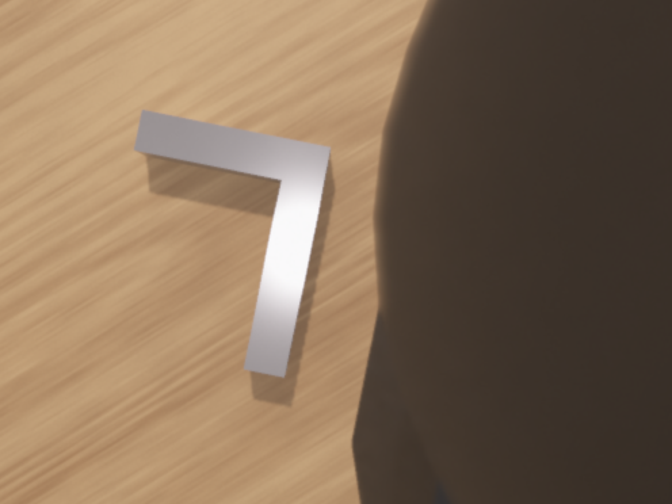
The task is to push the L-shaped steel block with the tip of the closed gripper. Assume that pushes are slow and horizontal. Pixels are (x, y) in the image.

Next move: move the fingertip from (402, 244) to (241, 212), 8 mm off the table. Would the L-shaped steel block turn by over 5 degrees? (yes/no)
no
